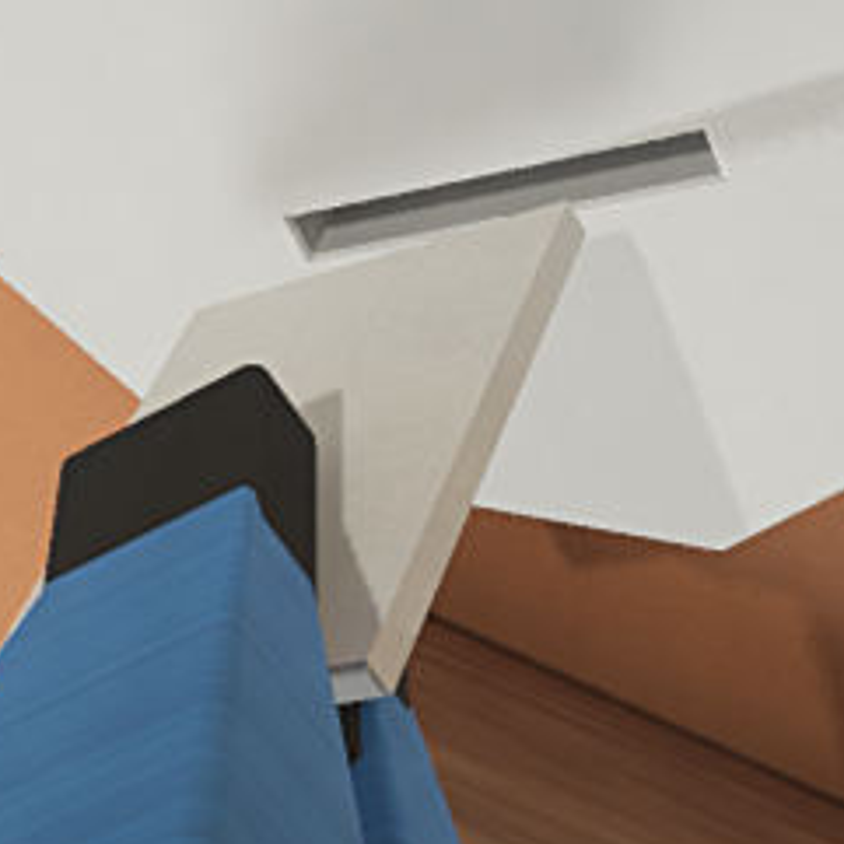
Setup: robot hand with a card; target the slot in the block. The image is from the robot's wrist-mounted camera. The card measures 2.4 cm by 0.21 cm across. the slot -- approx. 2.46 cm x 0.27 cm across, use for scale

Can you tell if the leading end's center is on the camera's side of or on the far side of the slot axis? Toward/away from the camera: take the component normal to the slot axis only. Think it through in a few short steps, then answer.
Leading end at (381,271), slot at (494,199)
Gap along the axis ≈ 4.8 mm
Pushed straight in, it lands at (409,216)
Its miss has a component of 53.0 px away from the camera
Scale that way ≈ 14.35 px/mm
Offset = 53.0 / 14.35 = 3.7 mm
So: far side
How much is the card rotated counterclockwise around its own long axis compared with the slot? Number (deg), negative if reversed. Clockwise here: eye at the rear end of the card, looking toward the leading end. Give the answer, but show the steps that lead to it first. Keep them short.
Across its leading end, its midline runs from (371,255) to (391,286)
Matched to the slot, that would run from (373,255) to (390,286)
So it's rolled about 5° counterclockwise
So: 5
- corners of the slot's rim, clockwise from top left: (288,219), (702,132), (721,176), (310,258)
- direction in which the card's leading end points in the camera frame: [0.33, -0.68, 0.65]
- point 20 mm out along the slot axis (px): (377,449)
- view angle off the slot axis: 40 degrees
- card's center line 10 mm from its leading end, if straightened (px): (320,393)
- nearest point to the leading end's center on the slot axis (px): (468,254)
